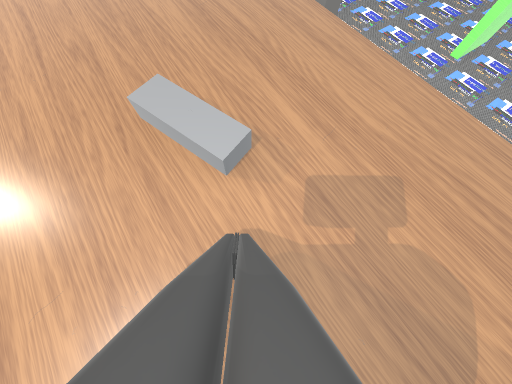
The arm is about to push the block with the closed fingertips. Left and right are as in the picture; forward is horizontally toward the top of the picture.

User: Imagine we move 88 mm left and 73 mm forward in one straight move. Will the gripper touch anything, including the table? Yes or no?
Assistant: No

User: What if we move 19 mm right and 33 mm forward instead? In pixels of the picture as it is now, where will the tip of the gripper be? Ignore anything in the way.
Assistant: (274, 184)

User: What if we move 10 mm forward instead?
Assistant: (238, 223)
